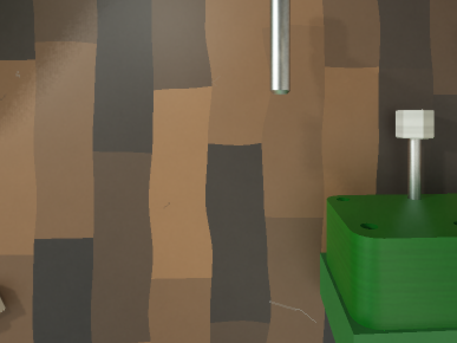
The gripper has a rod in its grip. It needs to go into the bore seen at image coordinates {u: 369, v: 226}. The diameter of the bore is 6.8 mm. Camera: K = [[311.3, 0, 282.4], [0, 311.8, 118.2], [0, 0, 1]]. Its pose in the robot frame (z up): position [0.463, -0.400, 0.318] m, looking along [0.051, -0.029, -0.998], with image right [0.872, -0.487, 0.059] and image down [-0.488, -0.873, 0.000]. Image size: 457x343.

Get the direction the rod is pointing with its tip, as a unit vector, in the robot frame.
[-0.49, -0.87, 0.00]
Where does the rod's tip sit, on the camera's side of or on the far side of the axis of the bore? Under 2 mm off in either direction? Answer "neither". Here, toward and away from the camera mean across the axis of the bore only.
camera's side
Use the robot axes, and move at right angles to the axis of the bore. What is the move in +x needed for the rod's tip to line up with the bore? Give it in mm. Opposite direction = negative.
31.0
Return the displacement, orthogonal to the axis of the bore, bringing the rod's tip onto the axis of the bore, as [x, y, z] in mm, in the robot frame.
[31.0, -17.3, -25.0]
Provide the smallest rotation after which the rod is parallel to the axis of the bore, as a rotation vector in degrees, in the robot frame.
[0, 0, 0]
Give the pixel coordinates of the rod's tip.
(280, 94)
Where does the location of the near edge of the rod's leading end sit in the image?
(279, 93)
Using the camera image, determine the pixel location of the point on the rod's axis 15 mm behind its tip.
(280, 43)
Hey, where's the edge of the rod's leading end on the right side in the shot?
(286, 94)
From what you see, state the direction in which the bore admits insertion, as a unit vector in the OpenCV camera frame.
[0.00, 1.00, 0.00]
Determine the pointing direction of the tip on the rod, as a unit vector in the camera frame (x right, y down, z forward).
[0.00, 1.00, 0.00]
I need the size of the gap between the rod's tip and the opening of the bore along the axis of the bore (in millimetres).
48.4
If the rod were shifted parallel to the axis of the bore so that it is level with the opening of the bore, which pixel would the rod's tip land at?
(280, 257)
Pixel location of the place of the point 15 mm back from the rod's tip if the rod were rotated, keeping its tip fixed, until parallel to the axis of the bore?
(280, 43)
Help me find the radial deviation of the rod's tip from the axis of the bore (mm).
43.5
